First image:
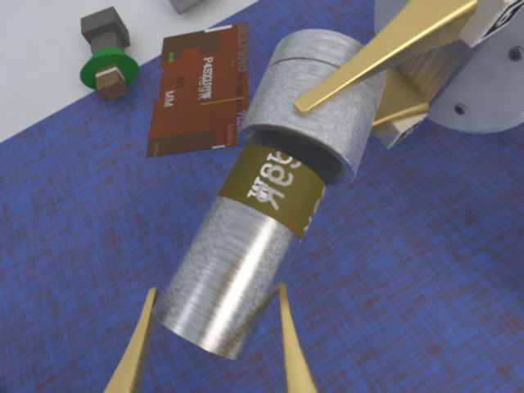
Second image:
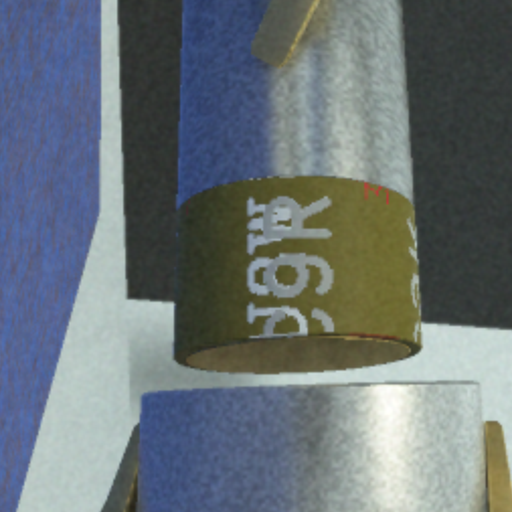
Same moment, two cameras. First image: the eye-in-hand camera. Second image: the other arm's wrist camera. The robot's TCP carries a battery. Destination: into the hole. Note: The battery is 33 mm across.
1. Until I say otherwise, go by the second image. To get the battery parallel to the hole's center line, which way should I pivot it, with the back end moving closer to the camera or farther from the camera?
Closer
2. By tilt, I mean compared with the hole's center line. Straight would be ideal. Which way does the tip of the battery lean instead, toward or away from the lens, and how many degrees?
Toward the lens, 6°
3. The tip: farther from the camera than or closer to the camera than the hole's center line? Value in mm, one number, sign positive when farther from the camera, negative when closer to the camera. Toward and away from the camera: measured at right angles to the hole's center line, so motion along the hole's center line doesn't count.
2.6
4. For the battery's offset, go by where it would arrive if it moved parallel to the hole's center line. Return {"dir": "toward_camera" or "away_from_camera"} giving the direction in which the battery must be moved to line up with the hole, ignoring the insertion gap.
{"dir": "toward_camera"}
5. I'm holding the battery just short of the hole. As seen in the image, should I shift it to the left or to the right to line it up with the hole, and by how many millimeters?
To the right, 2.0 mm
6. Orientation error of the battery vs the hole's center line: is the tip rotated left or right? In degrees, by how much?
Right, 1 degree
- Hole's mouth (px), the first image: [293, 160]
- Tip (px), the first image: [282, 170]
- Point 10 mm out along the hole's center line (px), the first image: [283, 186]
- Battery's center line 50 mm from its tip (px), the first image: [214, 302]
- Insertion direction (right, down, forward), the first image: [0.36, -0.89, 0.27]
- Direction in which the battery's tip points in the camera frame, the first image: [0.45, -0.86, 0.23]
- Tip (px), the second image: [300, 358]
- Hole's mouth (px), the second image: [315, 387]
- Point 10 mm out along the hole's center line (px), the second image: [315, 311]
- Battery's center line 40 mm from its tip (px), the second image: [295, 88]
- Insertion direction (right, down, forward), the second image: [0.04, 0.98, -0.21]
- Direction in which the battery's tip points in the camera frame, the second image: [0.06, 0.95, -0.31]
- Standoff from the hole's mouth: 4.0 mm
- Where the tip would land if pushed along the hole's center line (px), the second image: [300, 388]
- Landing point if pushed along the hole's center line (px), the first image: [286, 161]
